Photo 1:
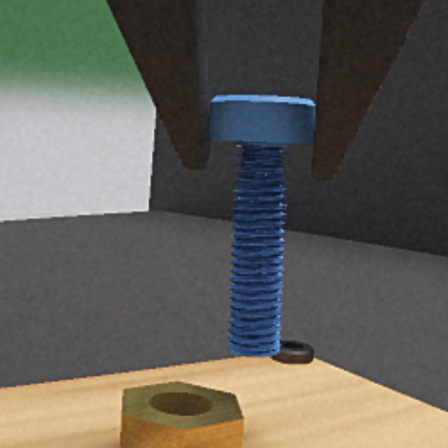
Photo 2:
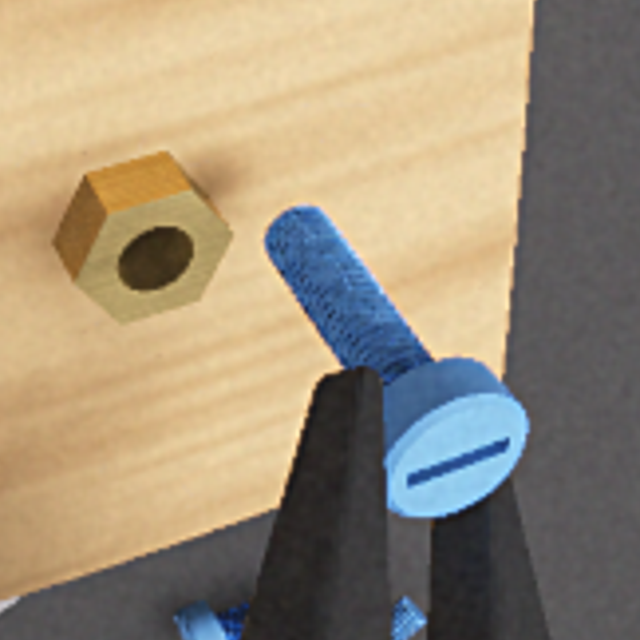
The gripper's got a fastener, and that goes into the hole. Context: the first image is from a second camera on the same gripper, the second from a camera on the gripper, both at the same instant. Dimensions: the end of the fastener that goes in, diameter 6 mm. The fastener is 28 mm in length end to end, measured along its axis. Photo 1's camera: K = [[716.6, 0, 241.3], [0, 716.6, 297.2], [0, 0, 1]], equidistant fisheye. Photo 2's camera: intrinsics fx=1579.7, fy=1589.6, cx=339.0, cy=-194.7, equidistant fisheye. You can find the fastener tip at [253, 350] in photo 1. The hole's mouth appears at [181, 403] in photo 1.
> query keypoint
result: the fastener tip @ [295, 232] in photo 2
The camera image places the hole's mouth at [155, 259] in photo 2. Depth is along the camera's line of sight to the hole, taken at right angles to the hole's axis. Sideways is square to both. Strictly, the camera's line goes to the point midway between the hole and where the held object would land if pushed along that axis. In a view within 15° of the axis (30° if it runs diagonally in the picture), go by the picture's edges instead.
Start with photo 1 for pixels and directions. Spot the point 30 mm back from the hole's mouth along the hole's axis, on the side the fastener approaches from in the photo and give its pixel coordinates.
[204, 105]
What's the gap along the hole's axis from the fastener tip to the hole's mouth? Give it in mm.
4.0 mm
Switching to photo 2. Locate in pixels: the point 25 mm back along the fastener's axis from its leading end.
[439, 436]
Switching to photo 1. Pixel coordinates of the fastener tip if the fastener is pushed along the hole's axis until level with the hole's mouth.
[250, 384]
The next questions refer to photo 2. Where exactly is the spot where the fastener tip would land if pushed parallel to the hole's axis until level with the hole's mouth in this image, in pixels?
[274, 204]
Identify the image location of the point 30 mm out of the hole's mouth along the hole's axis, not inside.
[323, 520]
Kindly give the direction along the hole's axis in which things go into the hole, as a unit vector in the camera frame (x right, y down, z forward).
[-0.46, -0.38, 0.80]
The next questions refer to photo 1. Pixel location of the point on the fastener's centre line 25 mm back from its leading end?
[262, 124]
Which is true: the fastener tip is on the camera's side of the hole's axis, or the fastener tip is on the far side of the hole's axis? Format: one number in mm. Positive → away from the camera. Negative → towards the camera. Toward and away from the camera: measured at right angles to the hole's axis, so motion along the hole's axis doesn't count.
8.0
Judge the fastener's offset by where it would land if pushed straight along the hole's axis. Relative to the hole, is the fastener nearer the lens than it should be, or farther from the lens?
Farther
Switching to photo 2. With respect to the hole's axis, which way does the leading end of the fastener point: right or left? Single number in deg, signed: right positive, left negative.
2
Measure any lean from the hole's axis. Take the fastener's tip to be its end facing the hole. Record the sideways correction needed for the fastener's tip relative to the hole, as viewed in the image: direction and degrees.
Left, 2°
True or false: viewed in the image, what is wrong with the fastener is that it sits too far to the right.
True
